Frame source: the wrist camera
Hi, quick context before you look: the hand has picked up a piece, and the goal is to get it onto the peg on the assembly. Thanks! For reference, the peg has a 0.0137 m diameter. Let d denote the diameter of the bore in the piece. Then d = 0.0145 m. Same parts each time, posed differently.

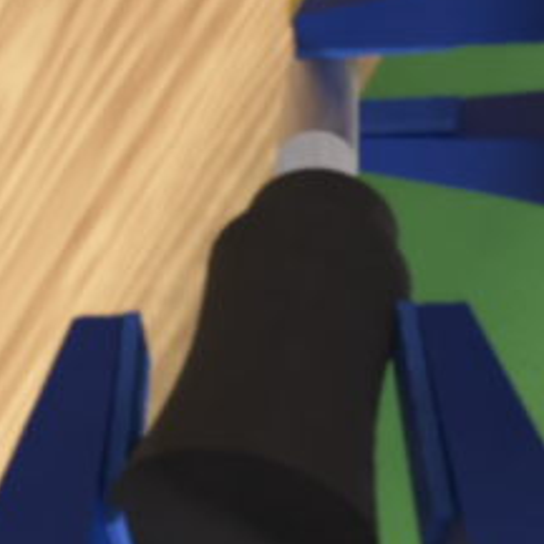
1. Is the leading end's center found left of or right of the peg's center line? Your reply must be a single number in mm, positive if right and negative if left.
1.3

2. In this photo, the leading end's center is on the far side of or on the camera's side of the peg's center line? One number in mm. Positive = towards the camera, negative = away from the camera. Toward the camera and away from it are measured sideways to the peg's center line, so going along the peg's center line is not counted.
3.9
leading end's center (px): [320, 233]
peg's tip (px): [315, 167]
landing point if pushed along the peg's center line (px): [325, 147]

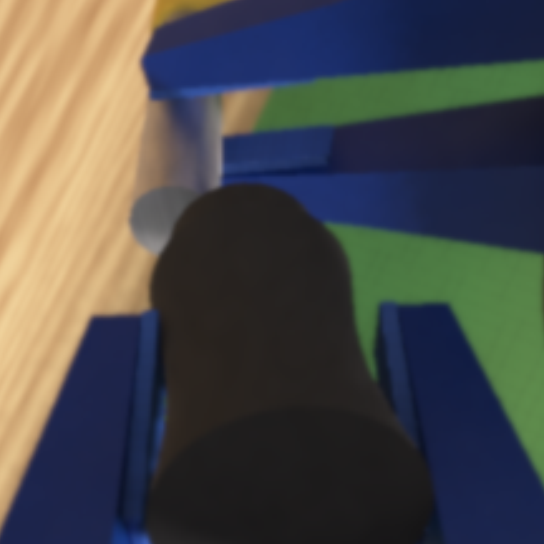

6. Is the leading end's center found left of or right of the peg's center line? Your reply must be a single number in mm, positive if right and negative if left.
10.5

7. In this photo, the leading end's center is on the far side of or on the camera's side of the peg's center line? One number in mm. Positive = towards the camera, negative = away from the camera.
0.6
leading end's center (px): [243, 251]
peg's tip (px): [174, 223]
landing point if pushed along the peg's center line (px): [243, 223]

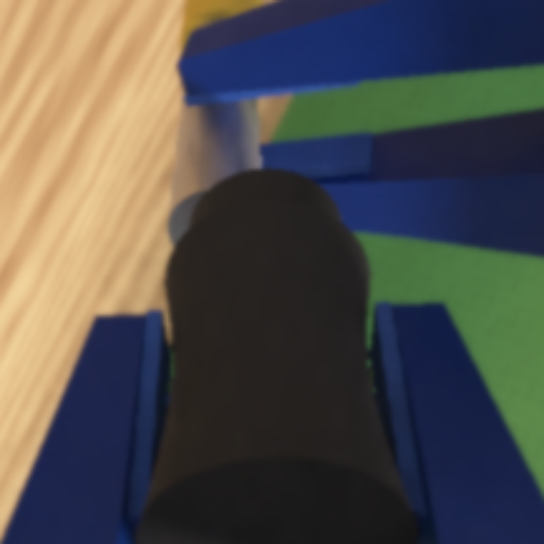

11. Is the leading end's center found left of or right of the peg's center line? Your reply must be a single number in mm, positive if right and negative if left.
7.3

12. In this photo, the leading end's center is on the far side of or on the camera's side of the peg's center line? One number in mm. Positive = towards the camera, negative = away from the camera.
0.2
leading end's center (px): [265, 233]
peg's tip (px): [214, 230]
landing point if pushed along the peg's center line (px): [265, 228]

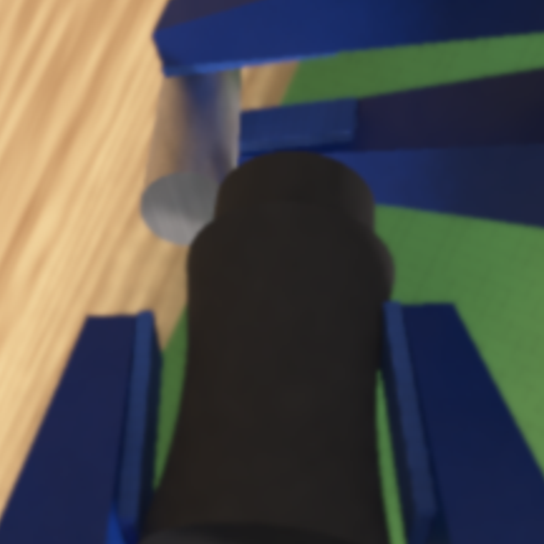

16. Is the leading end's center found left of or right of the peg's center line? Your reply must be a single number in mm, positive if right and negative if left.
15.3

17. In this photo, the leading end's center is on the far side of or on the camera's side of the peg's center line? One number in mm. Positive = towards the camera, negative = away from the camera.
3.8
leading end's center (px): [294, 208]
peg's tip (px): [187, 210]
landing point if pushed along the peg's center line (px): [294, 195]

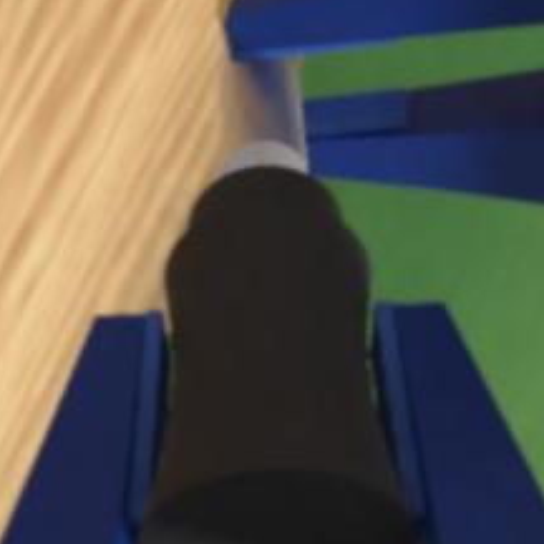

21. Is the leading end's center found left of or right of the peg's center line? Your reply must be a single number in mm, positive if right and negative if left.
0.0

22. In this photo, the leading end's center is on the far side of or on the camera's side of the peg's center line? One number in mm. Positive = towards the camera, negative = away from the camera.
0.0
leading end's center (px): [265, 229]
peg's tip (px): [263, 179]
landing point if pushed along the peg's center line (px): [263, 179]

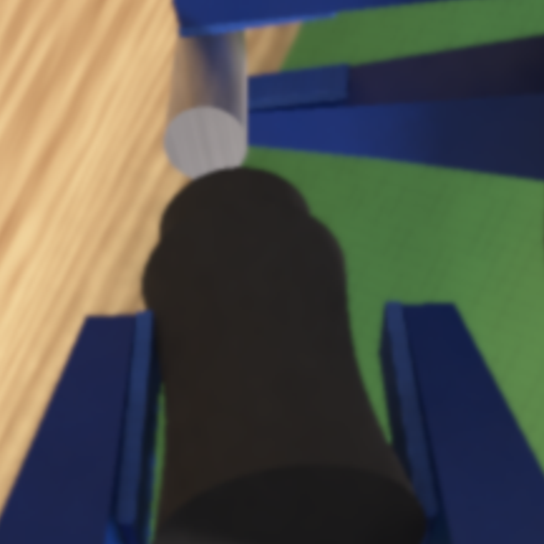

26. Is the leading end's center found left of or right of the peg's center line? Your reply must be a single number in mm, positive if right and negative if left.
5.0

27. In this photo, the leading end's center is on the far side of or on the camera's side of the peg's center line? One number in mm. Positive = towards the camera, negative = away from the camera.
0.7
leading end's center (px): [235, 231]
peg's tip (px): [205, 144]
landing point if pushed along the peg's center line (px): [236, 142]
